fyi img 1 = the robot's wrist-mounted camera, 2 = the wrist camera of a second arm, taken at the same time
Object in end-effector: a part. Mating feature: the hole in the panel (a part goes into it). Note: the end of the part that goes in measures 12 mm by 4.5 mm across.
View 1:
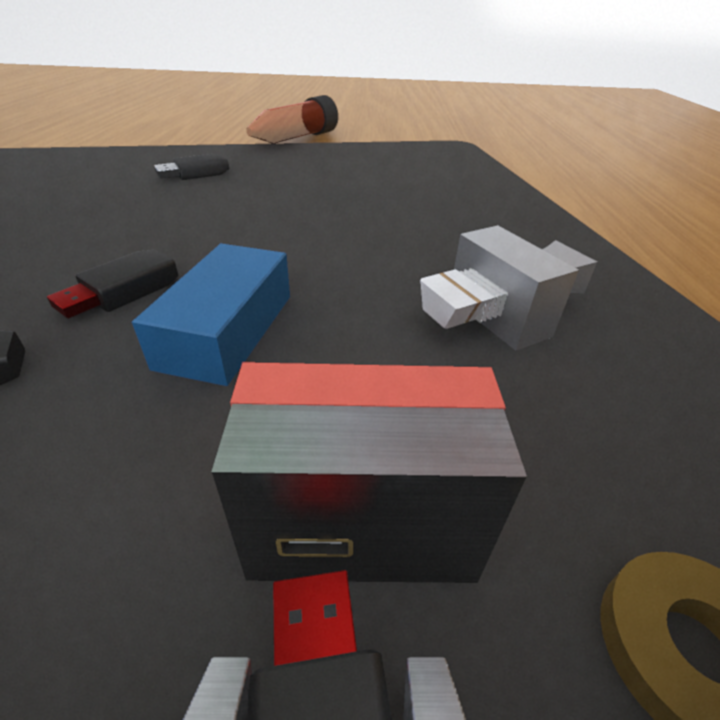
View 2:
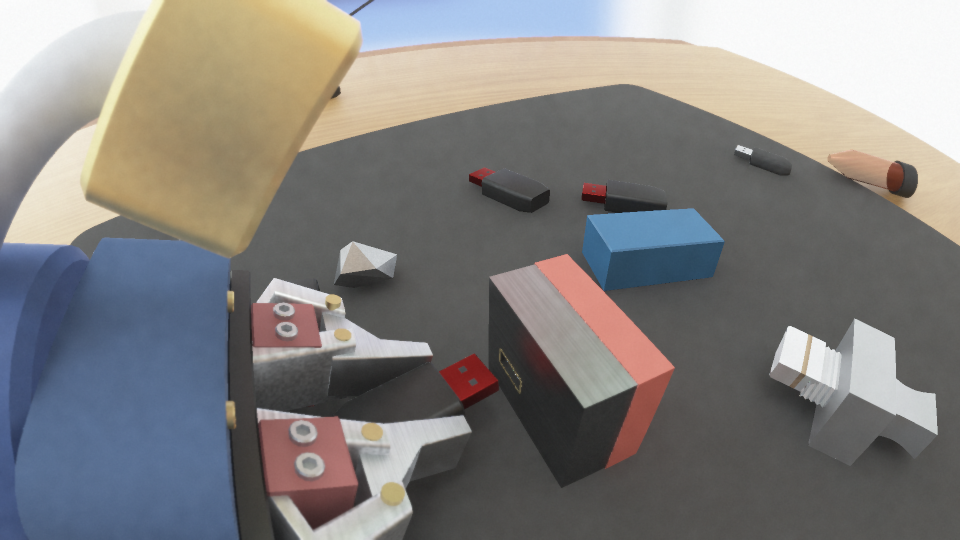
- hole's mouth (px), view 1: [315, 547]
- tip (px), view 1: [311, 579]
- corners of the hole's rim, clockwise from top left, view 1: [280, 541], [348, 541], [348, 554], [282, 553]
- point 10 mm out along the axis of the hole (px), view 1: [310, 606]
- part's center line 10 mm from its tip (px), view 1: [316, 650]
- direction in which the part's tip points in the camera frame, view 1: [-0.15, -0.70, 0.70]
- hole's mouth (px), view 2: [509, 370]
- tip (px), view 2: [486, 371]
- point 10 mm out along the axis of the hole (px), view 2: [476, 381]
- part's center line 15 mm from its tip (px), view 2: [438, 397]
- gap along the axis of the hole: 0.0070 m
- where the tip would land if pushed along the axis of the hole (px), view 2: [510, 363]
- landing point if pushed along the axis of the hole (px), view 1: [314, 539]

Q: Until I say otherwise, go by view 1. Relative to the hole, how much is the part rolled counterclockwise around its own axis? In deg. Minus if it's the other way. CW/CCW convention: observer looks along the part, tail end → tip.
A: 1.6

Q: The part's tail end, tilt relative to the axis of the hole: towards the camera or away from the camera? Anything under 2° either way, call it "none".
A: away

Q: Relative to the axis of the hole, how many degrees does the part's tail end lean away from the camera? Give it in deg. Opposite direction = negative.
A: 3.7

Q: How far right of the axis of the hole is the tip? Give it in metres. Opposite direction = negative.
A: -0.0002

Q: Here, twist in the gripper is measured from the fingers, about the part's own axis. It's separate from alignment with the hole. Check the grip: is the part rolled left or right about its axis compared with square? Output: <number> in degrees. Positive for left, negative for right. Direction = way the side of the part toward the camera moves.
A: -0.4

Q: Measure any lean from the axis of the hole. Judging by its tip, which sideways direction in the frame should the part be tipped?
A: Right

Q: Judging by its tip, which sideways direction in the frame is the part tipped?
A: Left

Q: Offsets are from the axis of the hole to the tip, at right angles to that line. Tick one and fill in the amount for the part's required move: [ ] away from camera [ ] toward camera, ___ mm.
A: Away from camera, 3.1 mm

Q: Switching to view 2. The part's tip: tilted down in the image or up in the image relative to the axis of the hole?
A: up

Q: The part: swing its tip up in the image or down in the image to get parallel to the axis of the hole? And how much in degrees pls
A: 9.5° down
